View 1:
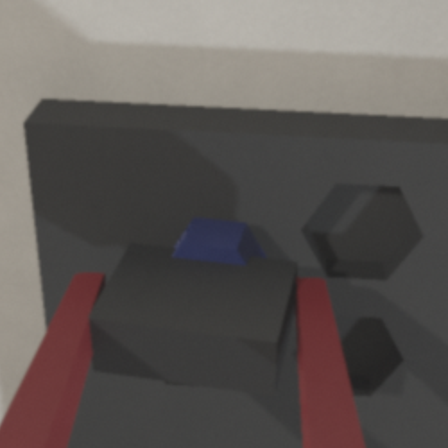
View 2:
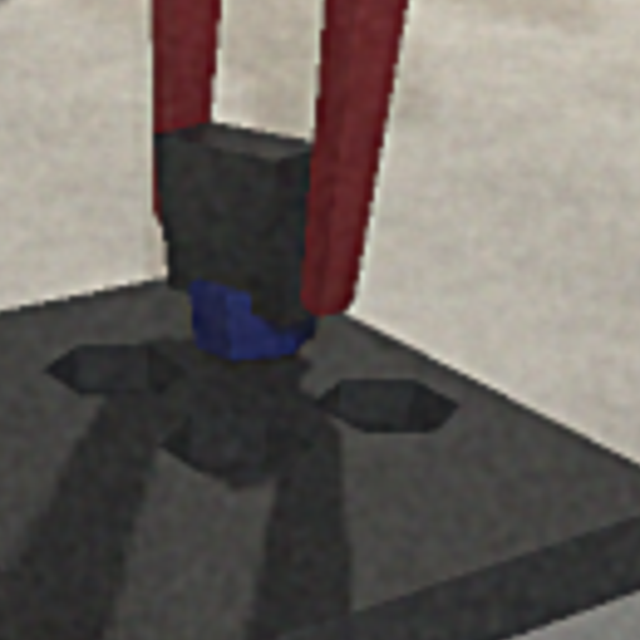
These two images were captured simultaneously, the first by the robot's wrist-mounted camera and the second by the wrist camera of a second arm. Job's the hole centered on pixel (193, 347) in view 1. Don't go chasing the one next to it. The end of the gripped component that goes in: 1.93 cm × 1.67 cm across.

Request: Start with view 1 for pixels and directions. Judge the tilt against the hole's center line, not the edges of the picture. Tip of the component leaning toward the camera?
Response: Yes
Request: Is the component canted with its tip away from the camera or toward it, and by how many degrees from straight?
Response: Tip toward the camera, 4°
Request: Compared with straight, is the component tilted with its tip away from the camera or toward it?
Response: It's tilted with its tip toward the camera.
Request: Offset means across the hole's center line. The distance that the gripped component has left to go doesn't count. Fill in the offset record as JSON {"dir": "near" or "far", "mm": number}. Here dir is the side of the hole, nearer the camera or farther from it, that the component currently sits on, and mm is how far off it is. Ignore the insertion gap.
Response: {"dir": "near", "mm": 23.0}
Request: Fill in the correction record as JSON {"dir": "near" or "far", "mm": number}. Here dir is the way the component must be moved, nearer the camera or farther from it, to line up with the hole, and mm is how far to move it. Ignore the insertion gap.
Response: {"dir": "far", "mm": 23.0}
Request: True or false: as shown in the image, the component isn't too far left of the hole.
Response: True
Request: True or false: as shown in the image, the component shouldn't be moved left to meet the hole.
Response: False
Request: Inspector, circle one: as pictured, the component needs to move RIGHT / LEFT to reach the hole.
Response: Left
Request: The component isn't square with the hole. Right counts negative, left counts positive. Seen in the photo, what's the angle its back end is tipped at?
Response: 7°
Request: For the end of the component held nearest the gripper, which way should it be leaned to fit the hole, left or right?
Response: right
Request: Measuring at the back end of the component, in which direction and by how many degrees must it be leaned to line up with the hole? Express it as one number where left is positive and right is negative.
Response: -7°
